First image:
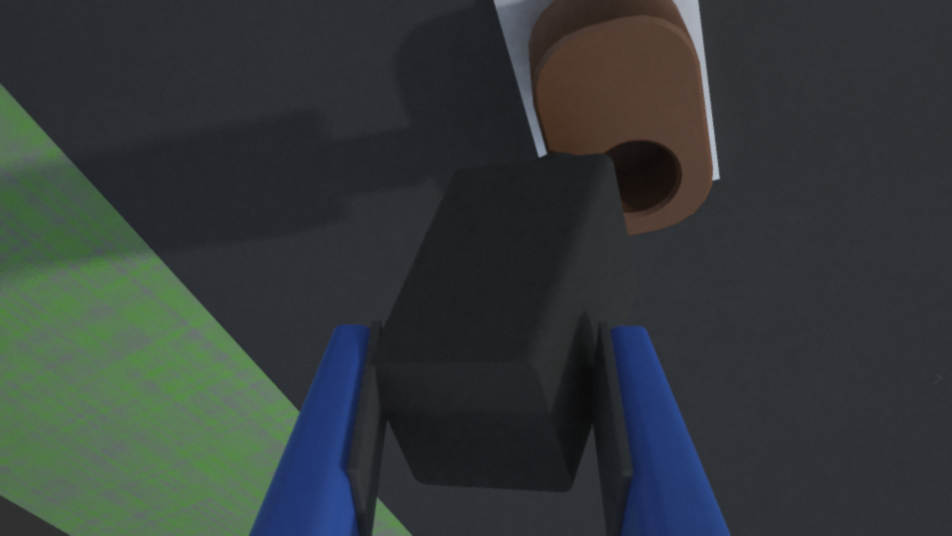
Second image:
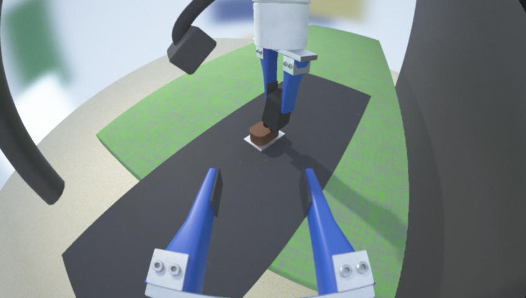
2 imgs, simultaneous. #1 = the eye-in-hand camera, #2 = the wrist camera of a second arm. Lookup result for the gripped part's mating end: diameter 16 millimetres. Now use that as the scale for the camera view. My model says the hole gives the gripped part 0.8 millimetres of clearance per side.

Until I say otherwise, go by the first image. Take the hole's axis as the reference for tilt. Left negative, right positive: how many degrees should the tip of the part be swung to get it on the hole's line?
-14°

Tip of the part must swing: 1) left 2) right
1

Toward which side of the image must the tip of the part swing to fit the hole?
Left

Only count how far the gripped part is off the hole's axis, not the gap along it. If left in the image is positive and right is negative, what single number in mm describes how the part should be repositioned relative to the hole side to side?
-14 mm

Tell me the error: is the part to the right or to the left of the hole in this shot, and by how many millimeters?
To the left, 14 millimeters

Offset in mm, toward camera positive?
4 mm

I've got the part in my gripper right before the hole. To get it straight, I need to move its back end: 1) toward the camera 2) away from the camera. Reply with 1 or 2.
2

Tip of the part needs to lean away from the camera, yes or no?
No
